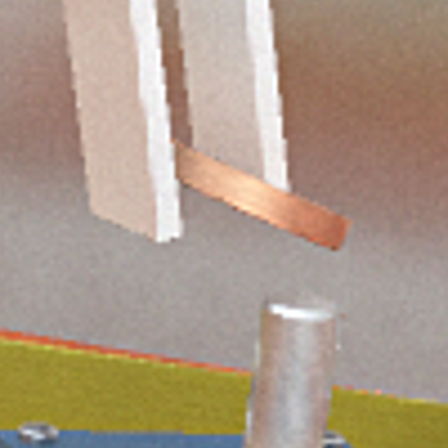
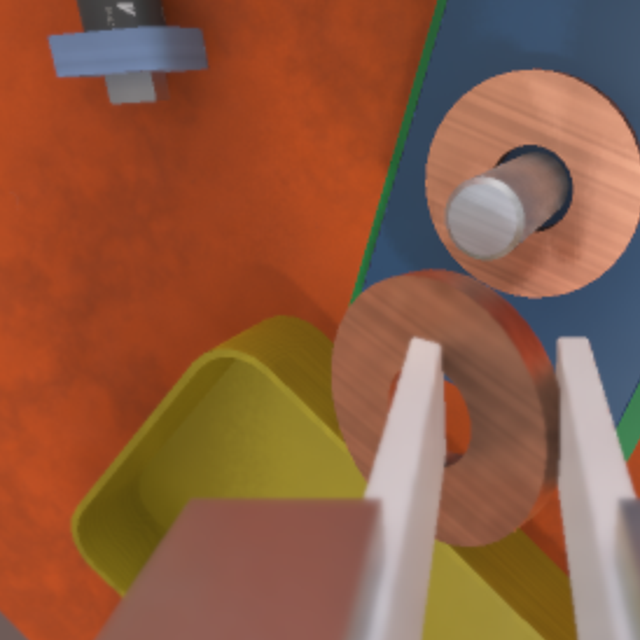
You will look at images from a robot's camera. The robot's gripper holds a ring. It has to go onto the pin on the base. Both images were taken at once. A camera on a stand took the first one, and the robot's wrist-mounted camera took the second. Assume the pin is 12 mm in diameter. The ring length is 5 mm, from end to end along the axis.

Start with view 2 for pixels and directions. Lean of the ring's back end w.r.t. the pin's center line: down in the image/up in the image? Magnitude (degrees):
up, 2°
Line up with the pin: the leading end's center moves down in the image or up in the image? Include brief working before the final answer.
Leading end at [451, 404], pin at [482, 220]
Gap along the axis ≈ 9.1 mm
Pushed straight on, it lands at [470, 381]
Its miss has a component of 162.2 px down in the image
Scale that way ≈ 6.42 px/mm
Offset = 162.2 / 6.42 = 25.3 mm
Answer: up
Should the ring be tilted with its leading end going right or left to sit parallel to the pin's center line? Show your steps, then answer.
Leading end at [451, 404]
10 mm back along its center line: [404, 426]
If it were straight, that would be at [428, 434]
The difference has a component of 25.4 px left
At about 6.99 px/mm, that's 25.4 / 6.99 = 3.6 mm
Its back end leans asin(3.6 / 10) = 21° that way, so its leading end points right
Answer: left
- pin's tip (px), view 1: [302, 302]
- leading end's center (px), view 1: [220, 198]
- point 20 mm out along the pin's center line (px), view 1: [320, 171]
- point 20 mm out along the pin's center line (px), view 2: [435, 250]
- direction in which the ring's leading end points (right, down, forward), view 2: [0.60, -0.27, 0.76]
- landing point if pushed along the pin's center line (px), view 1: [213, 255]
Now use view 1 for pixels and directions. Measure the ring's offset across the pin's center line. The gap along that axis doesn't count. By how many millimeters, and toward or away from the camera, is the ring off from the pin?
20.9 mm away from the camera.
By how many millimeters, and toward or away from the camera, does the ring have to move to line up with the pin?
20.9 mm toward the camera.
